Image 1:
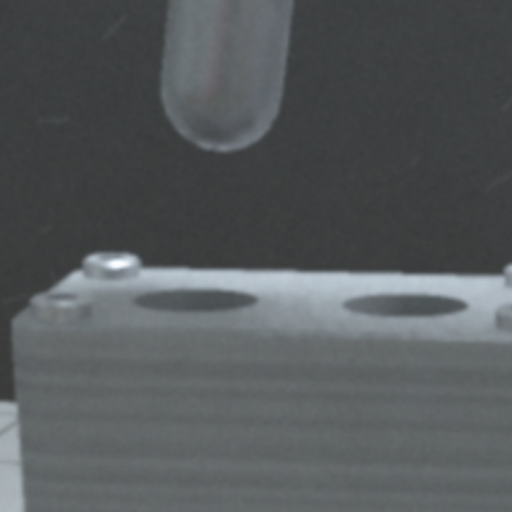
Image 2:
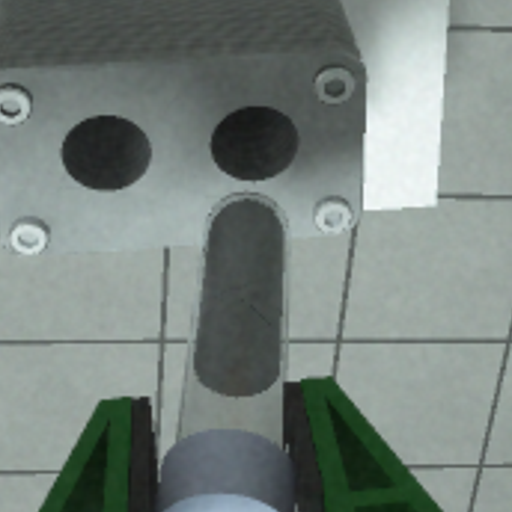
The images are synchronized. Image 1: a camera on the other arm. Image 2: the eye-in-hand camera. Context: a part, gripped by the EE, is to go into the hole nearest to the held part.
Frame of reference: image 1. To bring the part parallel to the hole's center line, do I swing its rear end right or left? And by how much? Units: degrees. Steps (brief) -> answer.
Tip at (214, 148)
10 mm back along its center line: (225, 55)
If it were straight, that would be at (212, 54)
The difference has a component of 13.0 px right
At about 9.17 px/mm, that's 13.0 / 9.17 = 1.4 mm
Its rear end leans asin(1.4 / 10) = 8° that way, so its tip points left
So: 8° left
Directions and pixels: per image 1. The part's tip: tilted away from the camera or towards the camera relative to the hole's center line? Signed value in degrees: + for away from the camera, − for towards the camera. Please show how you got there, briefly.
If it were straight, the part would be seen about 83° from end-on
It's seen about 85° from end-on
Its rear end leans 85 - 83 = 2° away from the camera, so its tip points towards the camera
So: -2
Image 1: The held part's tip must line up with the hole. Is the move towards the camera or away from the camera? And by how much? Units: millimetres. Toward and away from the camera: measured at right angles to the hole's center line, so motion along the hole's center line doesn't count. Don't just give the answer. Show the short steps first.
Image 1: tip at (214, 148), hole at (195, 300)
Image 2: tip at (248, 209), hole at (254, 144)
Let g be the gap along the axis, d the offset away from image 1's camera, and s the offset to the right in image 1
s ≈ 2.6 mm
In image 1 it looks 16.5 mm out along the axis: 0.98 g + 0.18 d = 16.5
In image 2 it looks 9.5 mm out along the axis: 0.53 g + 0.85 d + 0.04 s = 9.5
Solving: g = 16.7 mm, d = 0.6 mm
So: 0.6 mm towards
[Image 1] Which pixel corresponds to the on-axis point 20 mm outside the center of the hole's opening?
(190, 118)
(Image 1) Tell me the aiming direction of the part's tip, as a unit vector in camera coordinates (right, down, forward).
[-0.15, 0.94, 0.32]
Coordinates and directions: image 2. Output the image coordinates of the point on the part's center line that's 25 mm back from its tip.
(239, 324)
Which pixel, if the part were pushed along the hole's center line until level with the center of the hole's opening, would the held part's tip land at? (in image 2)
(239, 150)
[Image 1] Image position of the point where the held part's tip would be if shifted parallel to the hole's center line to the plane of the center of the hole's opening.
(218, 298)
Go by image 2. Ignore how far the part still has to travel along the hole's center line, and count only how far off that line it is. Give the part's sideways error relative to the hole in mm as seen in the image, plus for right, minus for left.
-2.6 mm
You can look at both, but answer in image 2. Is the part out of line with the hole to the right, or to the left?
left
